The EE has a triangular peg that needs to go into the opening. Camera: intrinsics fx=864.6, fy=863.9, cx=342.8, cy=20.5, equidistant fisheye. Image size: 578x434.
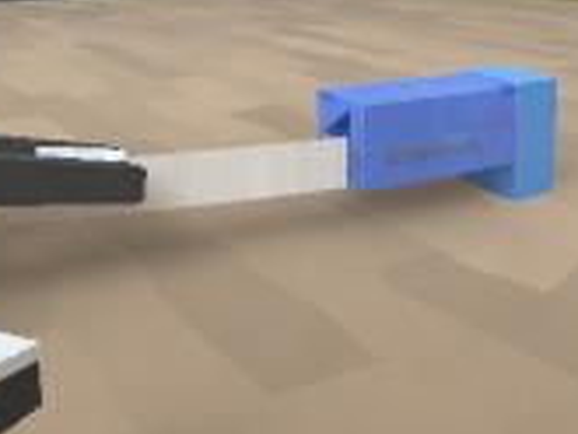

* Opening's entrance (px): x=339, y=138
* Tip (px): x=338, y=159
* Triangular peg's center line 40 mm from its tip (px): x=187, y=175
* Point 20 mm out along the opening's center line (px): x=268, y=148
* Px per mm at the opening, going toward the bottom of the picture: 3.9
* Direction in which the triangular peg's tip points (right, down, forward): [0.87, -0.03, 0.49]
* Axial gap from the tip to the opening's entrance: 2.6 mm
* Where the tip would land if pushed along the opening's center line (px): x=347, y=157
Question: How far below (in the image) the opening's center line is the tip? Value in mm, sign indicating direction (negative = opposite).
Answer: 5.2
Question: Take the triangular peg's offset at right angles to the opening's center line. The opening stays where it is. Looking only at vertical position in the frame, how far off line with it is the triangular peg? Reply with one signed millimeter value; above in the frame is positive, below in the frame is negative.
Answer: -5.2 mm
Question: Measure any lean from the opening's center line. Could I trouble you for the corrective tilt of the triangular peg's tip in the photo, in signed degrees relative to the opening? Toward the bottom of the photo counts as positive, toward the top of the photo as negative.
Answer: -2°
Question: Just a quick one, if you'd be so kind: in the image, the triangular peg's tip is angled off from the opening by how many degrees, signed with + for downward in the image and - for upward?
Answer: +2°
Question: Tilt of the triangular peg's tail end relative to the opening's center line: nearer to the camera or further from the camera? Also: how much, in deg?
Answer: Nearer, 1 deg
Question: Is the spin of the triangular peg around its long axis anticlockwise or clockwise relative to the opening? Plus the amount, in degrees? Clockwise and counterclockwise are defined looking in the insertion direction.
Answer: Hard to tell from this view: probably between 2 deg clockwise and 31 deg anticlockwise. A closer look or another angle would help.
